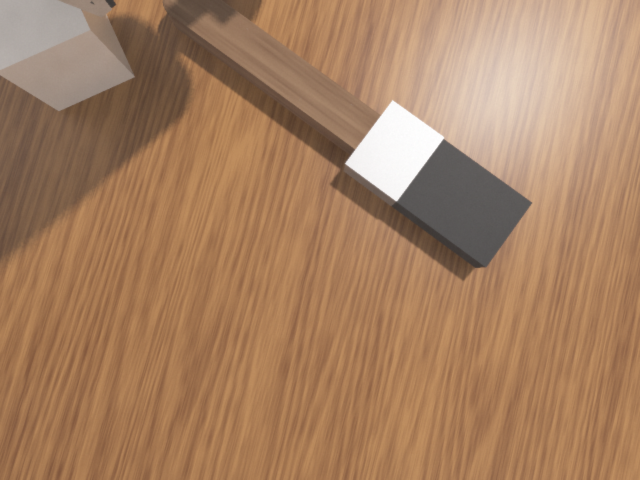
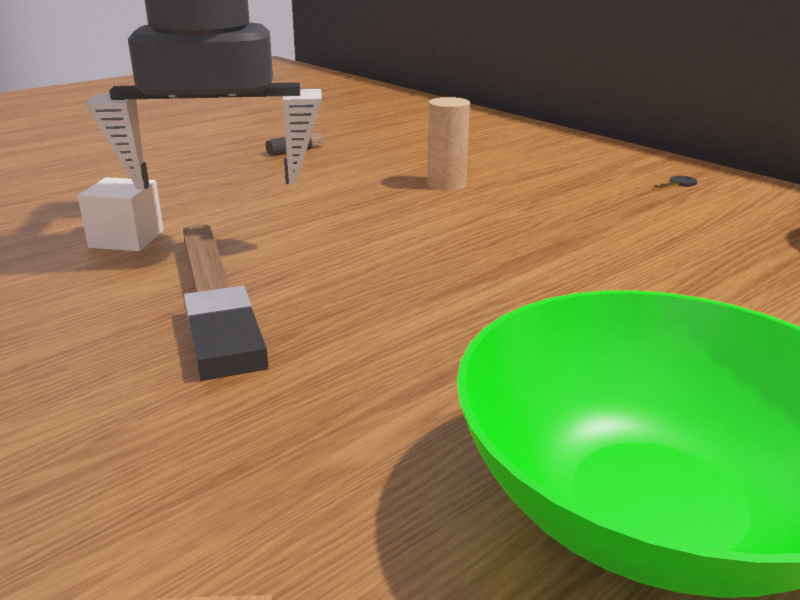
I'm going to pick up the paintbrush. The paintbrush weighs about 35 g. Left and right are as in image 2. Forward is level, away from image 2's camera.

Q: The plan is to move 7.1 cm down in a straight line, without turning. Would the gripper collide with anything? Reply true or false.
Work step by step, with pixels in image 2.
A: Path of the gripper's tip: (217, 185) to (229, 285)
Height above the table: 4.5 cm to -2.7 cm
After 2.4 cm, a finger hits the cube at (133, 196).
Answer: true
